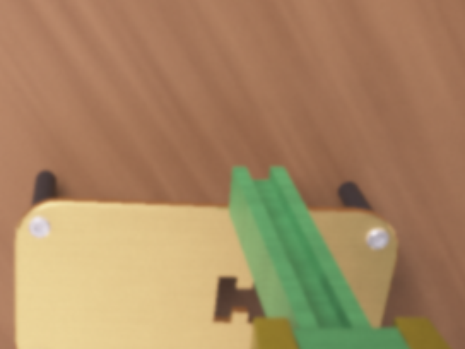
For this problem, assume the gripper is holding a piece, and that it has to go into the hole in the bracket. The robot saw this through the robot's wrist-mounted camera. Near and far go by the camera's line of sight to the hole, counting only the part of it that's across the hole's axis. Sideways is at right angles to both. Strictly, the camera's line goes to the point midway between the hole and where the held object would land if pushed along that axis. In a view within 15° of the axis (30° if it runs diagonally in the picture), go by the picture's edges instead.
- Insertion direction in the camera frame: [0.00, -0.49, 0.87]
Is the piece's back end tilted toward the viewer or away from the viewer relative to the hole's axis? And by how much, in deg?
Away, 1°
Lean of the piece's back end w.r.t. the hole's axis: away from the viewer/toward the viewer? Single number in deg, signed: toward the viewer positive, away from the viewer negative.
-1
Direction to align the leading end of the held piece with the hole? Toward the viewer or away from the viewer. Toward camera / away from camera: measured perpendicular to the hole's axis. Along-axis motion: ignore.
Away
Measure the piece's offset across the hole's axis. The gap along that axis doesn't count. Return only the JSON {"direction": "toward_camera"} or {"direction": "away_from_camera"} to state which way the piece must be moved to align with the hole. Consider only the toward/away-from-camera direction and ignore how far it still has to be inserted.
{"direction": "away_from_camera"}
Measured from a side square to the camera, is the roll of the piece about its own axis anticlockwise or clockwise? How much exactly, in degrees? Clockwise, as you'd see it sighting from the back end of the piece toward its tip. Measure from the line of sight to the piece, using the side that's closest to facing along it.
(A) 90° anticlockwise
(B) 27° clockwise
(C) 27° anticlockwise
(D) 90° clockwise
B
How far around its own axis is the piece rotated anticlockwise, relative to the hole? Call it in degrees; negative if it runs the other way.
+2
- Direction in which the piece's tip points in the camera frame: [-0.03, -0.49, 0.87]
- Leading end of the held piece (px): (255, 190)
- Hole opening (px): (242, 300)
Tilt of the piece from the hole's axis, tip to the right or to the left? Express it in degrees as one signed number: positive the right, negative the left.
-1
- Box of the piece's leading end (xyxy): [228, 166, 283, 213]
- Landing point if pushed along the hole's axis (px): (255, 189)
